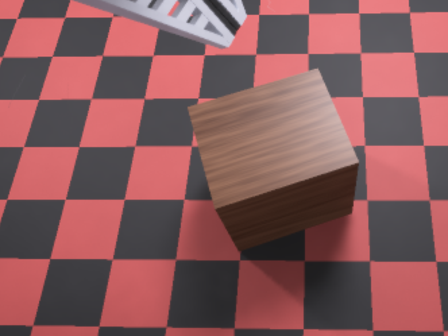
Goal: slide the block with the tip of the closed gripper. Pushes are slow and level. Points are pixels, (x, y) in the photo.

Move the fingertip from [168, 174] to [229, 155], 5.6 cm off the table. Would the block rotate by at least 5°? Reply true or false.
false
